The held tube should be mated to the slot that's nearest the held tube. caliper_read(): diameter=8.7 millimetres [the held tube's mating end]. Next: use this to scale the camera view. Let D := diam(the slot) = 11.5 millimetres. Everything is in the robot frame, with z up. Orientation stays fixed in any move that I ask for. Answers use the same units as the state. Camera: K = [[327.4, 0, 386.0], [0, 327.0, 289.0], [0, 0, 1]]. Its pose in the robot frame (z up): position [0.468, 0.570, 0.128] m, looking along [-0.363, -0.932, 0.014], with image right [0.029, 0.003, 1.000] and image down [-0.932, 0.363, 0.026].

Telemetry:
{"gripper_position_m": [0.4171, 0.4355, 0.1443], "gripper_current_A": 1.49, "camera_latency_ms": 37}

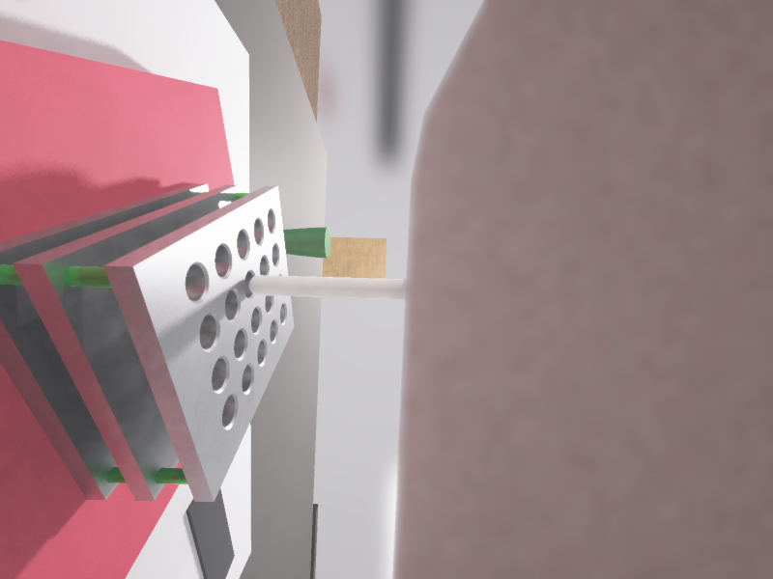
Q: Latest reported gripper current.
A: 1.49 A
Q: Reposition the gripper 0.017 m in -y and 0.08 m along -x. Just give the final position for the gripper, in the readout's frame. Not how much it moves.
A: [0.3371, 0.4185, 0.1443]
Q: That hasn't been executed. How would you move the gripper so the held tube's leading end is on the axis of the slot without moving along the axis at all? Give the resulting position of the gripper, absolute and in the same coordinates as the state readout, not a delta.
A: [0.4167, 0.4342, 0.1443]
